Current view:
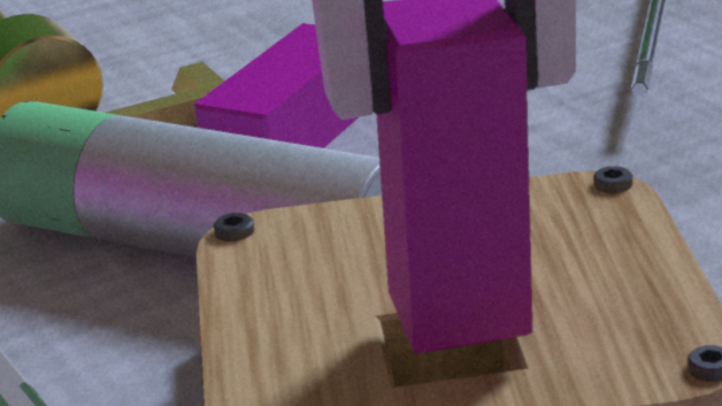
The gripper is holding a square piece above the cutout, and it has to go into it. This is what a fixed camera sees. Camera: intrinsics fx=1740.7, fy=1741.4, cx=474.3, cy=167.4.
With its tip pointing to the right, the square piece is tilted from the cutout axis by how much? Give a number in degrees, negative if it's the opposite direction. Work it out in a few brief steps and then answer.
Tip at [459, 316]
30 mm back along its center line: [448, 96]
If it were straight, that would be at [445, 96]
The difference has a component of 3.9 px to the right
At about 8.6 px/mm, that's 3.9 / 8.6 = 0.5 mm
Its tail end leans asin(0.5 / 30) = 1° that way, so its tip points to the left
Final answer: -1

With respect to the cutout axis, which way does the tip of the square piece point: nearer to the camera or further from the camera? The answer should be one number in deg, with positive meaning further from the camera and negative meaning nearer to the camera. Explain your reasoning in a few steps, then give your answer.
Tip at [459, 316]
30 mm back along its center line: [448, 96]
If it were straight, that would be at [445, 96]
The difference has a component of 0.2 px further from the camera
At about 3.57 px/mm, that's 0.2 / 3.57 = 0.1 mm
Its tail end leans asin(0.1 / 30) = 0° that way
Final answer: 0

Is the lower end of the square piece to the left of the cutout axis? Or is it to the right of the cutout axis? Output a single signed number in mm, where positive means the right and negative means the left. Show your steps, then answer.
Tip at [459, 316], cutout at [449, 341]
Gap along the axis ≈ 3.4 mm
Pushed straight in, it lands at [460, 340]
Its miss has a component of 11.4 px to the right
Scale that way ≈ 8.01 px/mm
Offset = 11.4 / 8.01 = 1.4 mm
Final answer: 1.4

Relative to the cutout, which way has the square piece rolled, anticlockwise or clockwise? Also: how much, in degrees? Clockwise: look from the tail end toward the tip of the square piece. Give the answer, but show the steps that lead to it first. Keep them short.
Across its tip, its midline runs from [406, 325] to [511, 308]
Matched to the cutout, that would run from [405, 323] to [512, 310]
So it's rolled about 5° anticlockwise
Final answer: anticlockwise, 5 deg

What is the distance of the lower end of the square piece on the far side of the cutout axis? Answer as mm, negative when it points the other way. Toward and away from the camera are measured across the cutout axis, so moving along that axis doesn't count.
0.2

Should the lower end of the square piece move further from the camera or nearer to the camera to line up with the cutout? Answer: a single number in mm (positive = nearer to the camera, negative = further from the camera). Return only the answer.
0.2

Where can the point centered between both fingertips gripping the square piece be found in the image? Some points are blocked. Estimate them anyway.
[451, 94]

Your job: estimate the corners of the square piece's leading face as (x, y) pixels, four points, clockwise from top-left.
[394, 298], [497, 281], [526, 335], [418, 354]

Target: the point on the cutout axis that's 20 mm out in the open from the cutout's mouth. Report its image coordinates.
[439, 200]

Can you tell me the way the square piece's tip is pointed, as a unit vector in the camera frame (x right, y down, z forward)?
[0.04, 0.89, 0.45]

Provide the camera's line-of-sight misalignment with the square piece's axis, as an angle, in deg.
58 deg

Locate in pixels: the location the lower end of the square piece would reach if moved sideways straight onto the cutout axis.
[447, 318]
